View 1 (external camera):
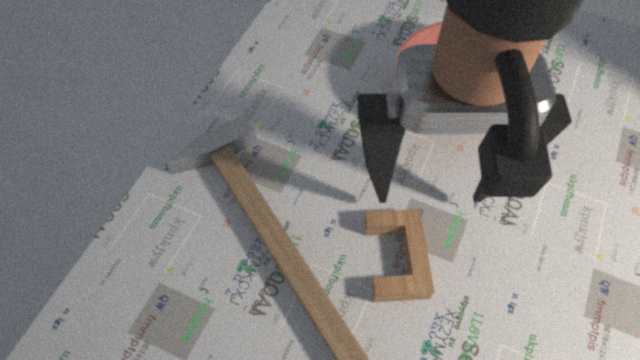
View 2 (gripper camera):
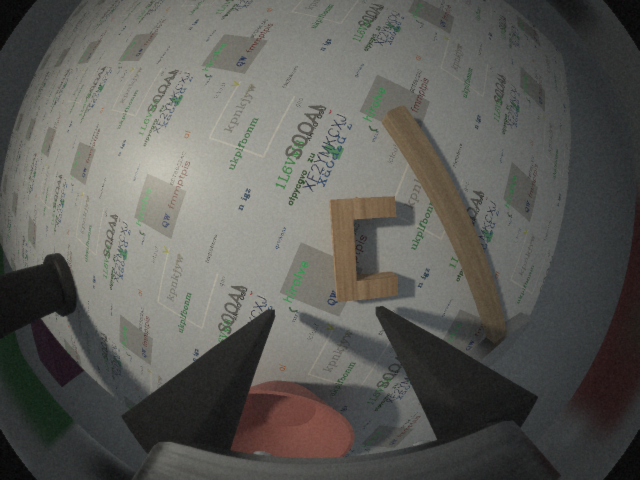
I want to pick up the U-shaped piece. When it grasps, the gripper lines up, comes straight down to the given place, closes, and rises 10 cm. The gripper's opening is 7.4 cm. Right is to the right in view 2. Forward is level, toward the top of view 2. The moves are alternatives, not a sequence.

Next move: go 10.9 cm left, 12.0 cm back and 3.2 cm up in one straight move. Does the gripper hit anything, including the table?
Yes.

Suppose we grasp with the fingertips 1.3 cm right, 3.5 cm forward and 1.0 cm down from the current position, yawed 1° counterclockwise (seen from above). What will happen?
It's held firmly, and lifts cleanly.

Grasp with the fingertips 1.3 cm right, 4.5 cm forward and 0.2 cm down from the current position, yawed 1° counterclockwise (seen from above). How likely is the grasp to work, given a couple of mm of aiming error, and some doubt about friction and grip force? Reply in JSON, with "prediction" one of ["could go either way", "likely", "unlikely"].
{"prediction": "could go either way"}

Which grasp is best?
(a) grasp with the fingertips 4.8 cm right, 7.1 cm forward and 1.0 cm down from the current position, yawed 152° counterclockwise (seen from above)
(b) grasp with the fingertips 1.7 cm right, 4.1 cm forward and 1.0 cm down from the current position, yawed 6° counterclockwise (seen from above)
(b)

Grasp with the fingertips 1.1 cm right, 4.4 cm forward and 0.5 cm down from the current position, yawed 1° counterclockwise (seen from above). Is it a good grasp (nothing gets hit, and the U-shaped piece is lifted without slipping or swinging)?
Yes

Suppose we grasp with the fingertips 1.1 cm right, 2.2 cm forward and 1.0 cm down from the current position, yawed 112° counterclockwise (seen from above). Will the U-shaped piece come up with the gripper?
No.

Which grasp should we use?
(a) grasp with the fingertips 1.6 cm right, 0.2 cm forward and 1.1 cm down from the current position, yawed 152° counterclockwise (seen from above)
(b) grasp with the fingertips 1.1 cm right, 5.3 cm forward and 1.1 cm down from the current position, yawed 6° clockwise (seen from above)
(b)

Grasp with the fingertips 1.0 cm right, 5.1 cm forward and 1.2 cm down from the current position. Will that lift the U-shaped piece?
Yes

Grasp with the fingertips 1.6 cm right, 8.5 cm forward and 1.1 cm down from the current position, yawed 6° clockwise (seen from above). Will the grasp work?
No

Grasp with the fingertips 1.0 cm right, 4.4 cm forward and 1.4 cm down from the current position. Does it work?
Yes.
